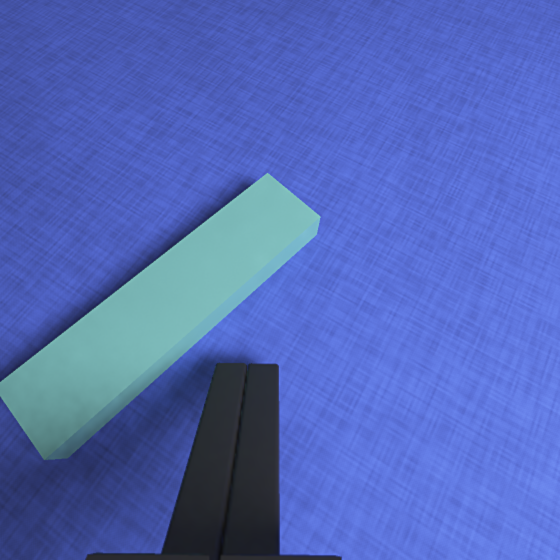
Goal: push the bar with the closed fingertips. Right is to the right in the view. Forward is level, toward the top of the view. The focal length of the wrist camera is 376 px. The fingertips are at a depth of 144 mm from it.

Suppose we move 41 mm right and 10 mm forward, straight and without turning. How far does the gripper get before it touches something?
All the way
